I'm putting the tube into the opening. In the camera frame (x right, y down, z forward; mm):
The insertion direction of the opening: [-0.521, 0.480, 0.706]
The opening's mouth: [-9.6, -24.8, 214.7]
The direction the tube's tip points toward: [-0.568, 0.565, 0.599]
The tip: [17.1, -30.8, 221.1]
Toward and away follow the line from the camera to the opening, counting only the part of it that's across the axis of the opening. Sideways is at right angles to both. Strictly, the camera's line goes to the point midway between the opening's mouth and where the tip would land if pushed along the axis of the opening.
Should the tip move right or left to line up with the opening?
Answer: left
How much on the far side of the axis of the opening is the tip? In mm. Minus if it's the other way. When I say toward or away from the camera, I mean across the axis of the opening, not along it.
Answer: 19.6
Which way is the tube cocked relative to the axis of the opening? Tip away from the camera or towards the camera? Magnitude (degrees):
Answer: towards, 8°
